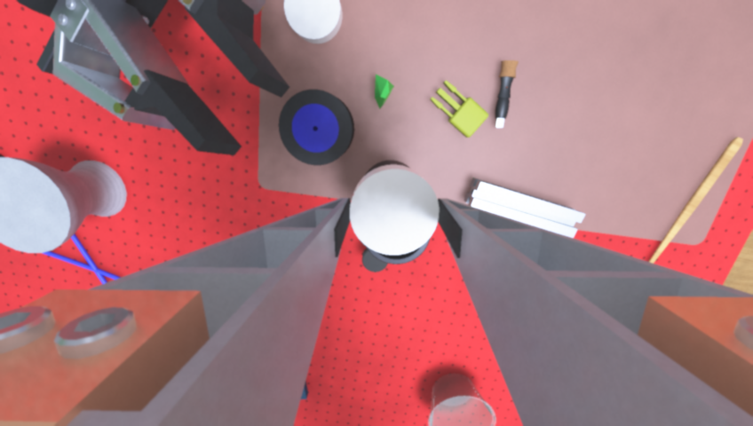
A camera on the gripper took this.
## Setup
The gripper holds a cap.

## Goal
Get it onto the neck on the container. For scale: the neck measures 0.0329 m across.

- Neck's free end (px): x=396, y=234
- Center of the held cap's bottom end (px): x=392, y=205
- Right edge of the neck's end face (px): x=429, y=229
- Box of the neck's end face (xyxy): [364, 202, 429, 263]
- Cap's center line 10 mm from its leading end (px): x=393, y=211
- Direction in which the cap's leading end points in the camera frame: [-0.01, -0.29, 0.96]
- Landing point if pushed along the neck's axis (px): x=392, y=202
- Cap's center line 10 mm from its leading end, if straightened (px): x=393, y=211

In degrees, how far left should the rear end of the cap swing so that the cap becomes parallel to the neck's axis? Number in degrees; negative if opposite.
1

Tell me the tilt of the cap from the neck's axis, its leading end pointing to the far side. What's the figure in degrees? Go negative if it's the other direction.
0

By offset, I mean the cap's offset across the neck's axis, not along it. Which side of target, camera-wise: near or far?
Near.

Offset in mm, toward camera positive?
16 mm
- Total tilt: 1°
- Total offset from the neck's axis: 16 mm
